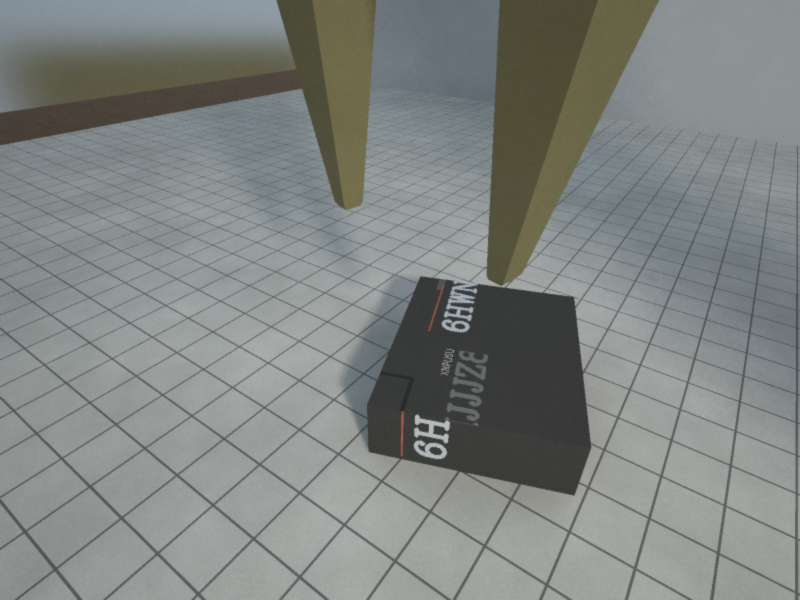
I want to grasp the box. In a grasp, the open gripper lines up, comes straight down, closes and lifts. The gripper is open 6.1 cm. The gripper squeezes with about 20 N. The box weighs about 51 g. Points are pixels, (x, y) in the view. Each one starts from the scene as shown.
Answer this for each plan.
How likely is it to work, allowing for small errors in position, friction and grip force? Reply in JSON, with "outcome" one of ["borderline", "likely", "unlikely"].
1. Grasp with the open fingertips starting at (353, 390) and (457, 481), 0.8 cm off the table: {"outcome": "unlikely"}
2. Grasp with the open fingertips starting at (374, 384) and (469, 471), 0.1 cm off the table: {"outcome": "unlikely"}
